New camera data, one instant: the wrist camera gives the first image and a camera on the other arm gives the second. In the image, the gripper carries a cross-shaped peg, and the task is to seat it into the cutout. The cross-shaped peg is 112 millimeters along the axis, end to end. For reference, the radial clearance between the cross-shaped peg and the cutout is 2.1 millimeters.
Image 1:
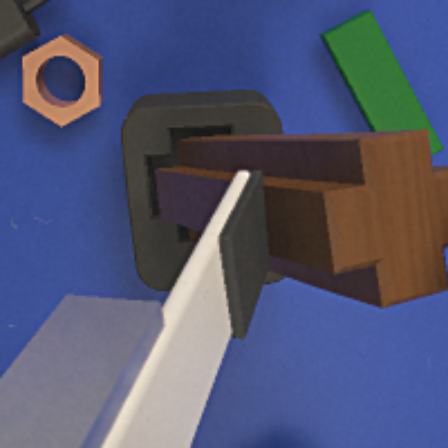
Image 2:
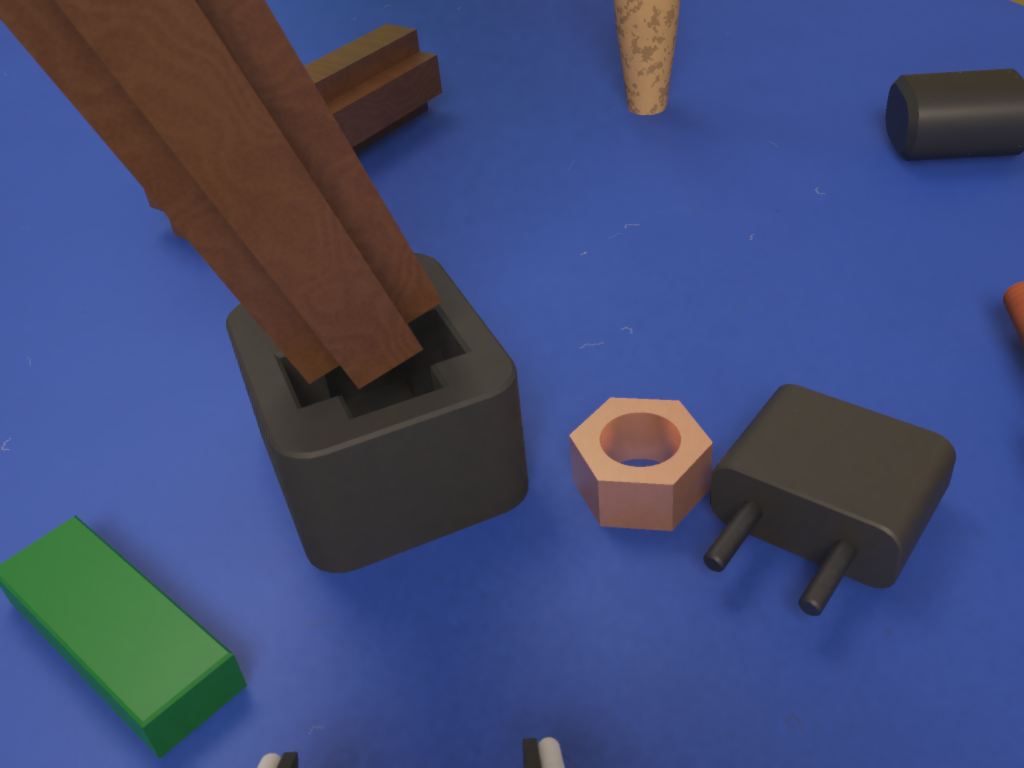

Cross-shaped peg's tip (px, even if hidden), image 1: (205, 187)
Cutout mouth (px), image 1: (205, 184)
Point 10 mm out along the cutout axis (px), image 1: (205, 192)
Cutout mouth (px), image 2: (371, 352)
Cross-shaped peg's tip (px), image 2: (366, 323)
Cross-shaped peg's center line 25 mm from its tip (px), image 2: (308, 242)
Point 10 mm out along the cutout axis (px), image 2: (362, 312)
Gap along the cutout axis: 0.0078 m
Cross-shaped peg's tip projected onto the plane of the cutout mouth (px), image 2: (372, 354)
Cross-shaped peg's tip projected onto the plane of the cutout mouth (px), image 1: (205, 181)
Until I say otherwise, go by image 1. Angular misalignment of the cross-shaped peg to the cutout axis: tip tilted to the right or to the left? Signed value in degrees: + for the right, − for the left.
-18
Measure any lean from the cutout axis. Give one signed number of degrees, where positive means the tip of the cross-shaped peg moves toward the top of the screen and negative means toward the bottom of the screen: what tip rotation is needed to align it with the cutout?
10
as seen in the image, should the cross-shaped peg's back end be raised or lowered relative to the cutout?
it should be lowered.
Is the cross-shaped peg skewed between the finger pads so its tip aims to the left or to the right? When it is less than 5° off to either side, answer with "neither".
Left
